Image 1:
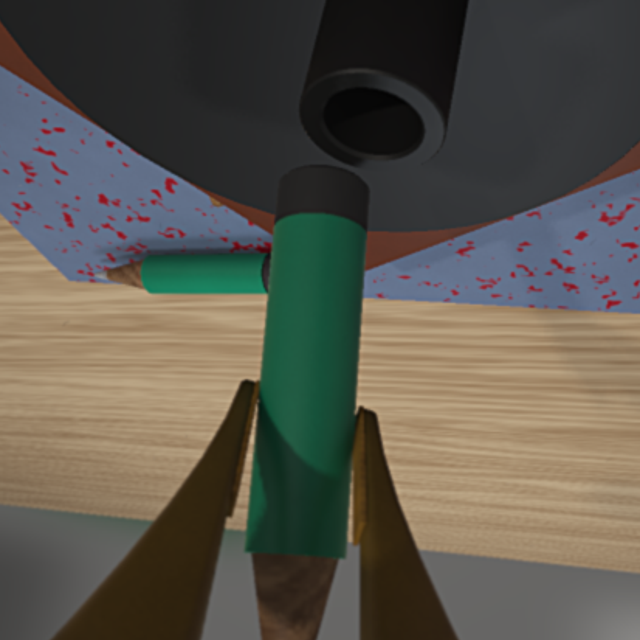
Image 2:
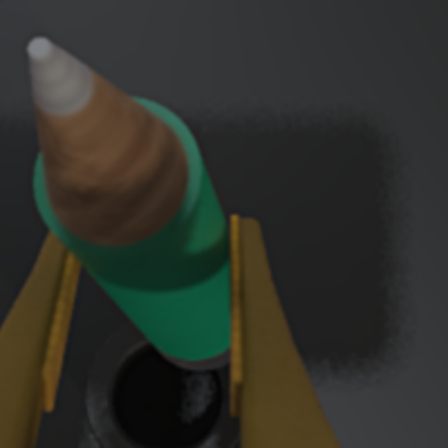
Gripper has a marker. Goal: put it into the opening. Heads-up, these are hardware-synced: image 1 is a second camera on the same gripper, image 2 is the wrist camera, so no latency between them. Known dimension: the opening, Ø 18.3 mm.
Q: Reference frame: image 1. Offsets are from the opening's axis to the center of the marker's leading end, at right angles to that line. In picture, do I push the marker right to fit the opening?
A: Yes
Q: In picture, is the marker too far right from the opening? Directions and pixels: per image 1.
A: No
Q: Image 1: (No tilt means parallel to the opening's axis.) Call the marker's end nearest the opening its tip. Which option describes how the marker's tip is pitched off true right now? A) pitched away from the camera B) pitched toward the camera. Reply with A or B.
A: B
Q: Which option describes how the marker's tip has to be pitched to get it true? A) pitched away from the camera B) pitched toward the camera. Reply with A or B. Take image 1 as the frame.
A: A
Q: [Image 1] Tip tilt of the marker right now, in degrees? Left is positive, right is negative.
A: +8°
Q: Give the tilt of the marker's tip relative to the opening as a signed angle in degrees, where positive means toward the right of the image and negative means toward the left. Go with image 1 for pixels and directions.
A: -8°
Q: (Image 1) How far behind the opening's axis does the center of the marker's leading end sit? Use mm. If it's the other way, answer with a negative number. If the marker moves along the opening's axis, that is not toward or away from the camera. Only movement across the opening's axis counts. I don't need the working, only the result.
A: 12.2
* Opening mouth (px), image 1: x=371, y=126
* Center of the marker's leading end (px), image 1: x=324, y=184
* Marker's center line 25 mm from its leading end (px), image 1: x=314, y=308
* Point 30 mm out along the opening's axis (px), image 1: x=341, y=268
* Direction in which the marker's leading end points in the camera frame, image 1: [0.06, -0.97, 0.23]
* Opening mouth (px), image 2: x=167, y=395
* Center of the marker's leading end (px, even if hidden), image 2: x=202, y=316
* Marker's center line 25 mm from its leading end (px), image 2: x=180, y=279
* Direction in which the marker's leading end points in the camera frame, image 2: [0.11, 0.30, 0.95]
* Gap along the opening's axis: 6.3 mm
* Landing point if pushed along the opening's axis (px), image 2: x=202, y=319
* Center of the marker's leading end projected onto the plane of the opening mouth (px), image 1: x=330, y=158
